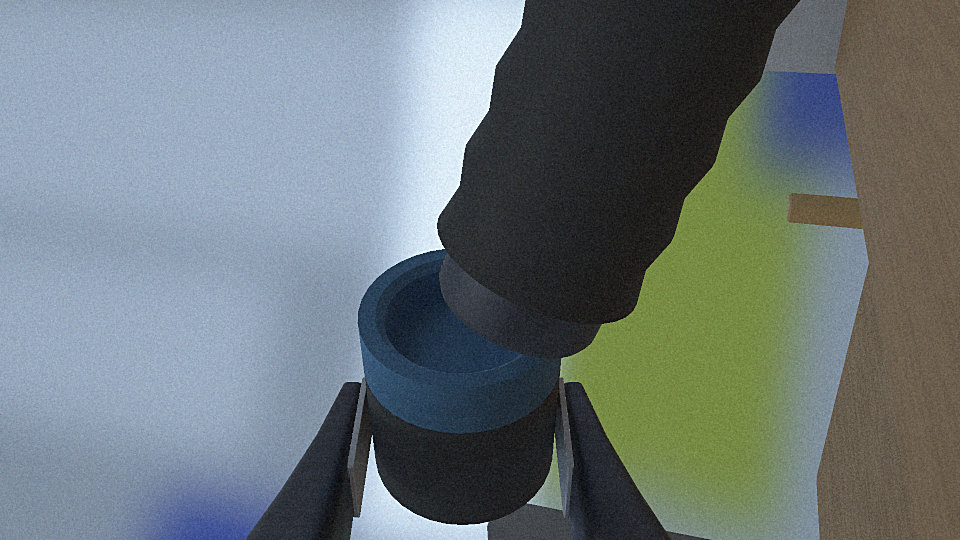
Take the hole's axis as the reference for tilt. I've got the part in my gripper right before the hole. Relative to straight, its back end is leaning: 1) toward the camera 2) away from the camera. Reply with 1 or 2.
2

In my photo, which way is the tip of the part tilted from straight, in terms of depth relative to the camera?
Toward the camera

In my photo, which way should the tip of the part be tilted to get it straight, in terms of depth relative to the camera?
Away from the camera

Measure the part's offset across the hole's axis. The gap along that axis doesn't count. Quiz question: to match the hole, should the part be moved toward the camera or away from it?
Away from it

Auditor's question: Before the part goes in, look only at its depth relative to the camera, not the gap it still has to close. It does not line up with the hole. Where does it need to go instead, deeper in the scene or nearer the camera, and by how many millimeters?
Deeper in the scene, 6.7 mm

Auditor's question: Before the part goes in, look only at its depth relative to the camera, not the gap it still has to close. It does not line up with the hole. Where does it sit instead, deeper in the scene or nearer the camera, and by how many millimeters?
Nearer the camera, 6.7 mm

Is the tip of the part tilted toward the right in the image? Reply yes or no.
no

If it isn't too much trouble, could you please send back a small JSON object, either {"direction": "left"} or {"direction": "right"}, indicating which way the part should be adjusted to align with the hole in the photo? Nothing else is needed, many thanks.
{"direction": "left"}
